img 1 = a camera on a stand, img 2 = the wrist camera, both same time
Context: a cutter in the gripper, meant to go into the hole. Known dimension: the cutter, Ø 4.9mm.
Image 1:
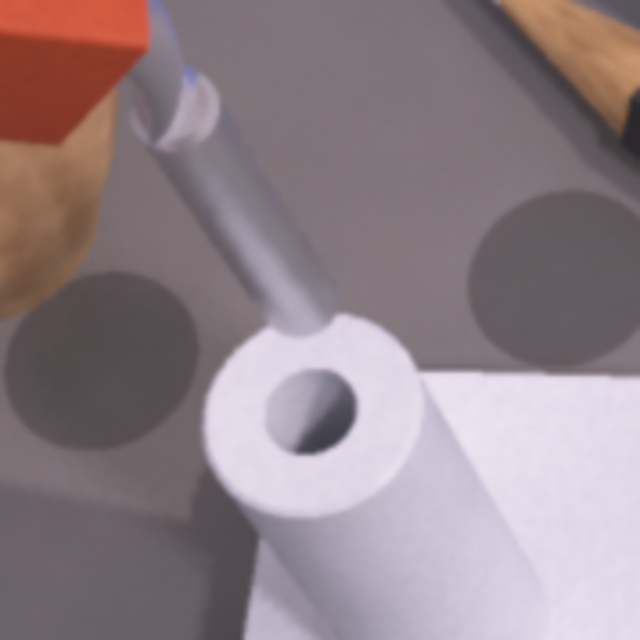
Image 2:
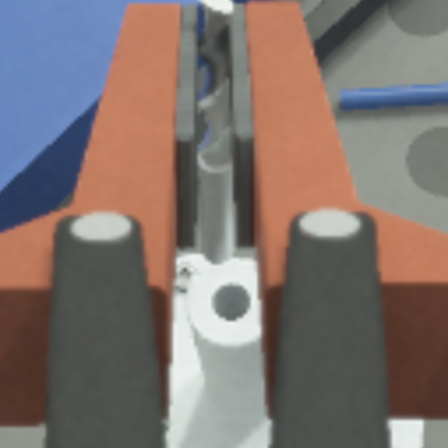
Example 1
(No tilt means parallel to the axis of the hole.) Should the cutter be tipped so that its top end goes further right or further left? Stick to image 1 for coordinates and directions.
left
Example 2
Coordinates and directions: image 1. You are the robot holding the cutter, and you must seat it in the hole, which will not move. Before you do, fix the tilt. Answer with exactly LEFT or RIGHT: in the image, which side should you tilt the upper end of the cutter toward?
LEFT
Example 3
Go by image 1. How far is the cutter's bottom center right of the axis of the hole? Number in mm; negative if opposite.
2.9
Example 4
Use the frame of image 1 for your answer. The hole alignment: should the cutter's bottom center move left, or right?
Left
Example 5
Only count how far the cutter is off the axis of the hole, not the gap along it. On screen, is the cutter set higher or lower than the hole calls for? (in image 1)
higher
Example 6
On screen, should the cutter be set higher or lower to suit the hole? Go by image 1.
lower
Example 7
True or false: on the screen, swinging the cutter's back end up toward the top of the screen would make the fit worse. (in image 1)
False
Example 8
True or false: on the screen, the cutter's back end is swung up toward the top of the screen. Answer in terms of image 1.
False
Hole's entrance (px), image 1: (310, 411)
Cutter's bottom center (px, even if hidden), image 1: (303, 303)
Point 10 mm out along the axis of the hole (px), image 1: (267, 346)
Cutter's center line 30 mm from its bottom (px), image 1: (170, 103)
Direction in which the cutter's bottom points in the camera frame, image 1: [0.01, 0.31, 0.95]
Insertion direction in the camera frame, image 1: [0.04, 0.38, 0.92]
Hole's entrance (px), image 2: (231, 301)
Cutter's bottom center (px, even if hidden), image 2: (217, 250)
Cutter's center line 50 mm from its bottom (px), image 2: (215, 74)
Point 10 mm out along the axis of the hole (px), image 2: (226, 277)
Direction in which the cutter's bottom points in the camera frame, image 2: [0.00, 0.57, 0.82]
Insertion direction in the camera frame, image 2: [0.07, 0.55, 0.83]
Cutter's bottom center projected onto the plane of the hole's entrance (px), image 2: (224, 283)
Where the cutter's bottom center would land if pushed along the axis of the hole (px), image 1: (357, 389)
